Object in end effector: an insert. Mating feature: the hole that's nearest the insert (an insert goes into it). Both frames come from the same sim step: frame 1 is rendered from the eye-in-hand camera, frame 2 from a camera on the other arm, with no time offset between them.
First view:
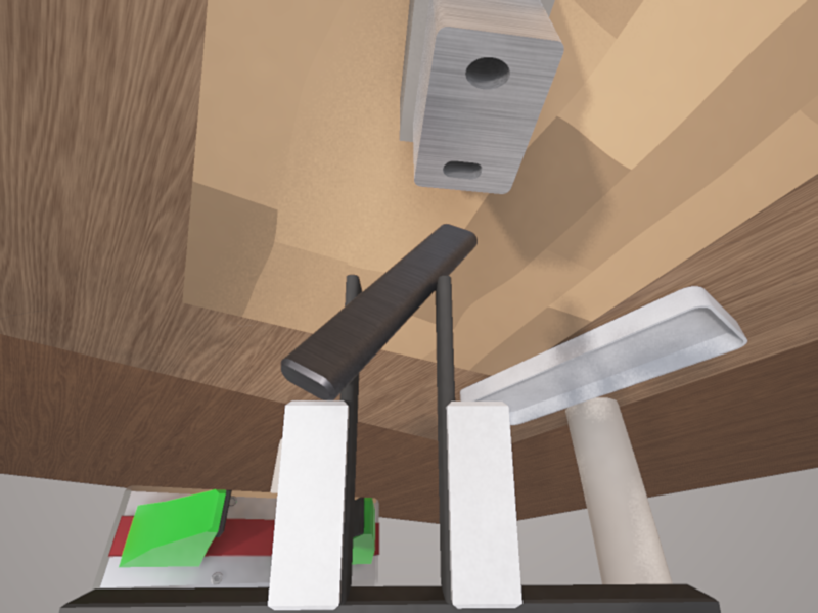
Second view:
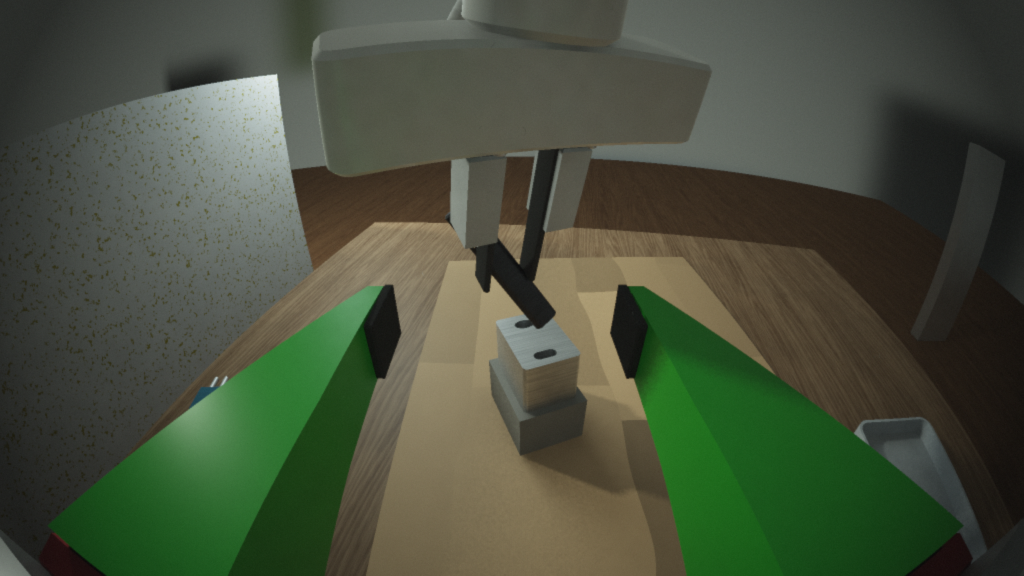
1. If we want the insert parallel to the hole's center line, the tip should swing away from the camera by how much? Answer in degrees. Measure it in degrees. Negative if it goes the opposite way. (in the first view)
-24

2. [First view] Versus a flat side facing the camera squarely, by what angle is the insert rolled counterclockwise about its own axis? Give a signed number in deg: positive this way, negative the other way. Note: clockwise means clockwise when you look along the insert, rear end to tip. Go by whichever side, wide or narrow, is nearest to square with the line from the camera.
+32

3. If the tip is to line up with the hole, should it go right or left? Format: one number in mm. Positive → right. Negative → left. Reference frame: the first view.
+4

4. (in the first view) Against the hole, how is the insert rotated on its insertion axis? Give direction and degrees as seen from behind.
Anticlockwise 5°

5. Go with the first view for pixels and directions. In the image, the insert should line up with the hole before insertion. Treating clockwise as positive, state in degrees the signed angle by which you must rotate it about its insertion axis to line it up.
+5°

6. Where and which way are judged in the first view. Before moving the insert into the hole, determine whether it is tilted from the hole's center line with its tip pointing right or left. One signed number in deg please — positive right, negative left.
+25

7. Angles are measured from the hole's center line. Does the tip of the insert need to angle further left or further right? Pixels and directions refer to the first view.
Further left

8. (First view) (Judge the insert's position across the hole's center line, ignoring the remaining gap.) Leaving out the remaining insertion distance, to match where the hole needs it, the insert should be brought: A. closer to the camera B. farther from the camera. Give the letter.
A

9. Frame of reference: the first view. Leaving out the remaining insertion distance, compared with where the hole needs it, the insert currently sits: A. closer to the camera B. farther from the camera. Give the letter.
B
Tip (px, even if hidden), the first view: x=458, y=235
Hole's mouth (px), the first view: x=462, y=170
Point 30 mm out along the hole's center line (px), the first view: x=471, y=231
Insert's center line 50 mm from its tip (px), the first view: x=370, y=319
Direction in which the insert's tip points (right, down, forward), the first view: [0.49, -0.50, 0.71]
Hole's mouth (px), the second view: x=545, y=354
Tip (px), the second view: x=546, y=320
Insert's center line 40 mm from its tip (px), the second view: x=499, y=261
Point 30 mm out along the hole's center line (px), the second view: x=546, y=308
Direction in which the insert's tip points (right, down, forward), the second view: [0.59, 0.72, 0.37]
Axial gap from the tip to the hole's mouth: 27 mm
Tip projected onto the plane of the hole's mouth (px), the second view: x=545, y=360
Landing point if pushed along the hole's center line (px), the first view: x=452, y=182
